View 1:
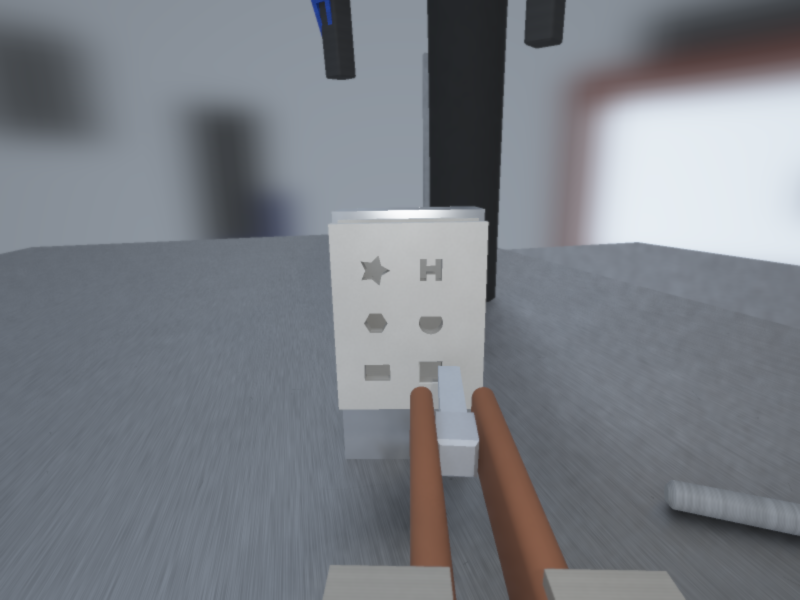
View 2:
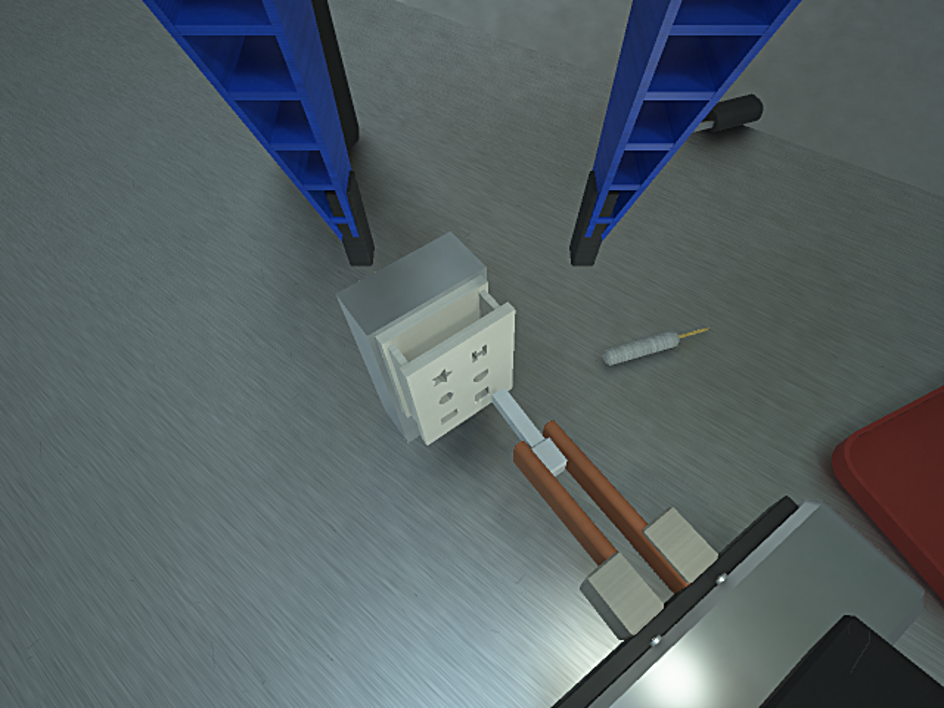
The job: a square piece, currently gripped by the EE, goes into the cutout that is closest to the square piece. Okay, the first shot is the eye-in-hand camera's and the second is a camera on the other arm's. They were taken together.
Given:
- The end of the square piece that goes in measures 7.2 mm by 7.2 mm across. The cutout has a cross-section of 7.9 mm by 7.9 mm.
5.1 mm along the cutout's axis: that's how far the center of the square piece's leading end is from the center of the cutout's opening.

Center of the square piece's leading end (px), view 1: (448, 375)
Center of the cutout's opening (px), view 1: (430, 372)
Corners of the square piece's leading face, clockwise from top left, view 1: (438, 365), (459, 366), (458, 385), (437, 385)
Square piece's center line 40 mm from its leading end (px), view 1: (455, 446)
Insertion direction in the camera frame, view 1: [0.02, -0.24, 0.97]
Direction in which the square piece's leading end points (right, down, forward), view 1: [0.07, -0.24, 0.97]
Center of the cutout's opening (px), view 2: (482, 394)
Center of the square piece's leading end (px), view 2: (498, 394)
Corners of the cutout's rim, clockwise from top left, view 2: (475, 395), (488, 386), (488, 394), (475, 403)
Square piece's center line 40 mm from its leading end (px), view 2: (549, 461)
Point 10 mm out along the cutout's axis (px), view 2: (494, 409)
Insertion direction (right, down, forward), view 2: [-0.58, -0.67, 0.45]
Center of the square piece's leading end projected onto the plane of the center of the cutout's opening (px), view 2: (491, 387)
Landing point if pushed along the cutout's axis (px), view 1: (447, 369)

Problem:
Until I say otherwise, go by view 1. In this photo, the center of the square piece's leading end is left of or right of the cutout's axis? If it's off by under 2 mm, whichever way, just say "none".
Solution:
Right

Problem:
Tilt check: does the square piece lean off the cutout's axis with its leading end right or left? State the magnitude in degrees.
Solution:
Right, 3 degrees

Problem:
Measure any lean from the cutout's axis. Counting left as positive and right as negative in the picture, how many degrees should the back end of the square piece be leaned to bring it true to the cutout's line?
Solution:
-3°

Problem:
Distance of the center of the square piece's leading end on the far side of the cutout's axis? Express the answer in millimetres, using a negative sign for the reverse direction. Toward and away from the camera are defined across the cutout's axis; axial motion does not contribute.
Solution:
-0.2
